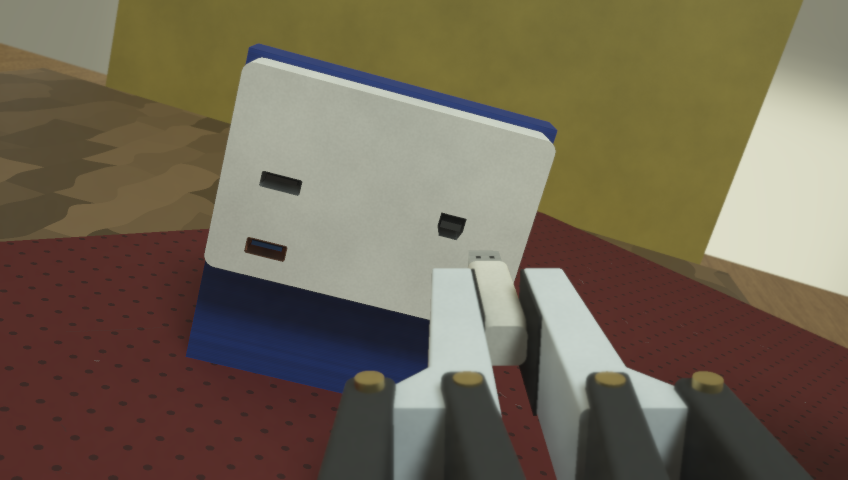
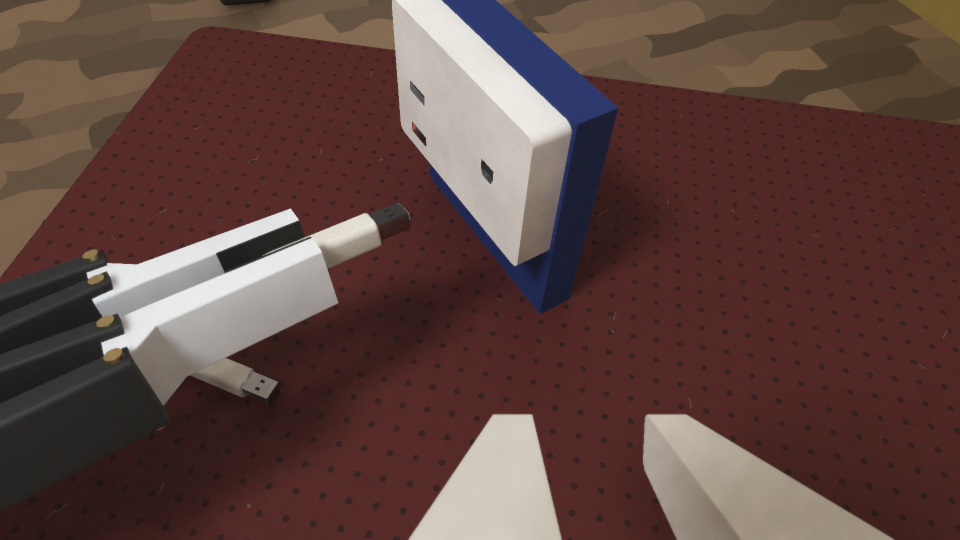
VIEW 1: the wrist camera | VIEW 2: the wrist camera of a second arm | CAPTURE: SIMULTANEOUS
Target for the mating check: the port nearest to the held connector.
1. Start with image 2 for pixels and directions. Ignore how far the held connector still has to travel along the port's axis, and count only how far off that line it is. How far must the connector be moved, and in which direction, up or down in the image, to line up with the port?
3.1 mm up
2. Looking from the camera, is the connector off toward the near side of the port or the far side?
Near side
